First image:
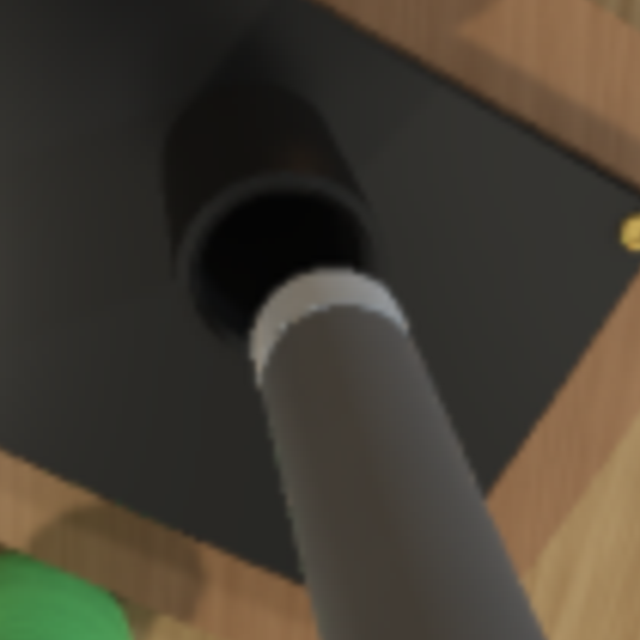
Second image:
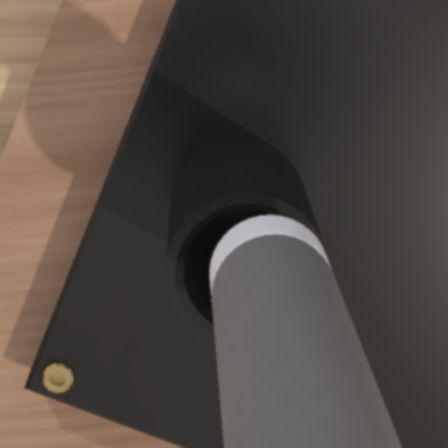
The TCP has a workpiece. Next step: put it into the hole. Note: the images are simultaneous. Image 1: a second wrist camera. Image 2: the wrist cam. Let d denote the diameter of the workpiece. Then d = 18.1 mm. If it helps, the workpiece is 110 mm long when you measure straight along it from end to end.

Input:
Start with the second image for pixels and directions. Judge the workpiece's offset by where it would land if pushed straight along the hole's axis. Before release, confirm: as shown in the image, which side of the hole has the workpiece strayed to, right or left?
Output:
Right

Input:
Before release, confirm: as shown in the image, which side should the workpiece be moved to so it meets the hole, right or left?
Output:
Left

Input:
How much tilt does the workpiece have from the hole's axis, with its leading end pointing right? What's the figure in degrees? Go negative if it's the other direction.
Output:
-1

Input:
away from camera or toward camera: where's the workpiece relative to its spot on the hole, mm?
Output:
toward camera, 4.0 mm

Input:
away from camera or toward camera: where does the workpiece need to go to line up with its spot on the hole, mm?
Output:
away from camera, 4.0 mm

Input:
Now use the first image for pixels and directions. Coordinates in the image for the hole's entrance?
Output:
(283, 274)

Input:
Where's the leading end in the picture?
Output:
(327, 337)

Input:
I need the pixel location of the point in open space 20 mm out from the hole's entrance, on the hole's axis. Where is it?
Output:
(303, 339)

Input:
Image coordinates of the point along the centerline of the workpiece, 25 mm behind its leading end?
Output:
(361, 437)

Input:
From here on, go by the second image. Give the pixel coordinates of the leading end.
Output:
(268, 271)

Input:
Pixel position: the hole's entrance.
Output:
(247, 274)

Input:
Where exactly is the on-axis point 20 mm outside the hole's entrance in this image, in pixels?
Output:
(252, 318)

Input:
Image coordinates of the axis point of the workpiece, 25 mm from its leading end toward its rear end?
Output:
(282, 331)

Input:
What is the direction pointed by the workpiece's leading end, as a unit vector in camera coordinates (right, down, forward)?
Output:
[-0.03, -0.10, 0.99]

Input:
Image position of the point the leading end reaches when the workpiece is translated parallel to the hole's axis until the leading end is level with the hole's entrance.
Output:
(264, 247)

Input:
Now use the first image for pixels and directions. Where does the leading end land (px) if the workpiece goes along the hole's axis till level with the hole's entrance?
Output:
(314, 298)

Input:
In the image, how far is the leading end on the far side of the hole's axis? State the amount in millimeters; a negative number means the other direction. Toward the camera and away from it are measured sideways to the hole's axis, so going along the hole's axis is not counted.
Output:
+4.4

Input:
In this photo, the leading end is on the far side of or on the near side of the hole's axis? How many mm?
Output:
4.4 mm to the far side
